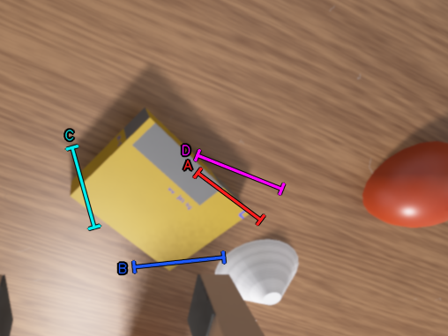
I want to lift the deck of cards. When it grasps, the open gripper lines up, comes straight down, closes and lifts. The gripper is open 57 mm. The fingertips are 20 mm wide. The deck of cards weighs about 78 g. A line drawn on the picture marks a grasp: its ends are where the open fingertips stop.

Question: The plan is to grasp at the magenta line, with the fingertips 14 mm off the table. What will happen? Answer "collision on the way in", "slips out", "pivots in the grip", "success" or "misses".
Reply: collision on the way in
